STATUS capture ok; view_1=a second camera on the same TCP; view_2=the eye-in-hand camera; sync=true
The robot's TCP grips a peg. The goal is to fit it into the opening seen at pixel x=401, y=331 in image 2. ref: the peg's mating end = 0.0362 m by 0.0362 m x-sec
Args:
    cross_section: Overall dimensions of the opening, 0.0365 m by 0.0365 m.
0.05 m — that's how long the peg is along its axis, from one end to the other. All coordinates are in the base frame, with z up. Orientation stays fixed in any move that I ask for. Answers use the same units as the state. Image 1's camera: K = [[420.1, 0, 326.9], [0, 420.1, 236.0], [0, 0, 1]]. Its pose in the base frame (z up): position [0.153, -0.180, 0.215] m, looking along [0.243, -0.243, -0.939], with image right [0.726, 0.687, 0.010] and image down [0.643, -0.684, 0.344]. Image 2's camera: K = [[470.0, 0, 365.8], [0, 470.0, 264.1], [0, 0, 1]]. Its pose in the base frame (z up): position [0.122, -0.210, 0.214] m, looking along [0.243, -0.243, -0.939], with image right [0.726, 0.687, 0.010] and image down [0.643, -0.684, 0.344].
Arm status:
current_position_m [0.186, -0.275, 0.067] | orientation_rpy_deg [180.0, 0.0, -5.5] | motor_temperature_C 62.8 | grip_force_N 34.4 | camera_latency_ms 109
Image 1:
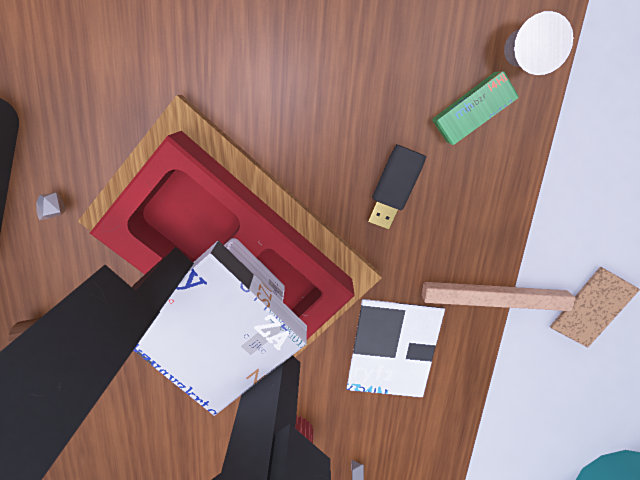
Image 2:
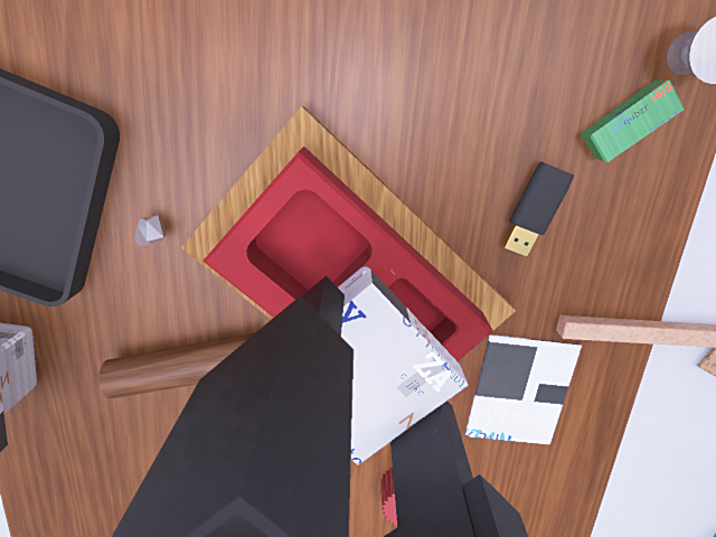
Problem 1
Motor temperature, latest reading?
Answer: 62.8 C
